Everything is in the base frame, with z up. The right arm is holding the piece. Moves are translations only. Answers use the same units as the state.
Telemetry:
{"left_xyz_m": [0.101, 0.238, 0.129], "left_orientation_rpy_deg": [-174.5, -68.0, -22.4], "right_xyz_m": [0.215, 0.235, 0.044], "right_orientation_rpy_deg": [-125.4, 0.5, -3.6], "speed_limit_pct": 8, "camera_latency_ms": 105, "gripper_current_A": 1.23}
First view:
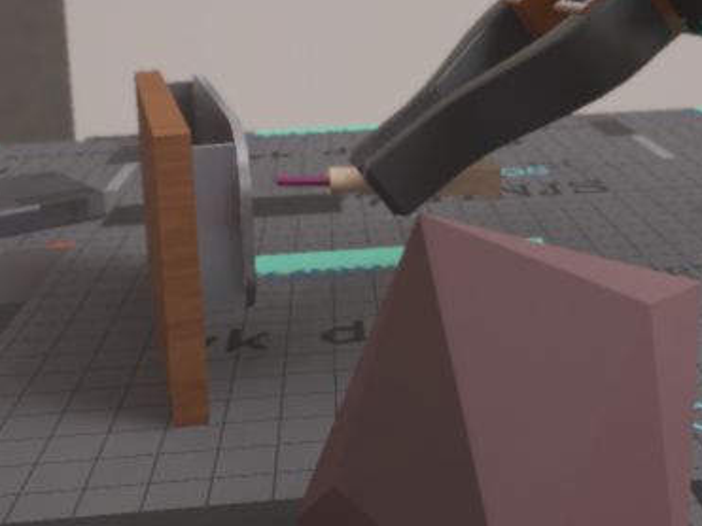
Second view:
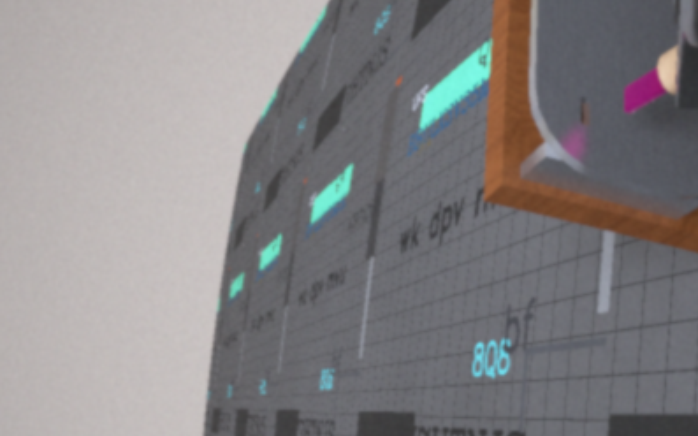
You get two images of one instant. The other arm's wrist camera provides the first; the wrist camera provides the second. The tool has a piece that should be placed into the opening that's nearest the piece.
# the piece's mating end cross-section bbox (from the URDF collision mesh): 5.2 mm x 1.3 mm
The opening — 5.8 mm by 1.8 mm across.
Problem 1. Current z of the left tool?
0.129 m
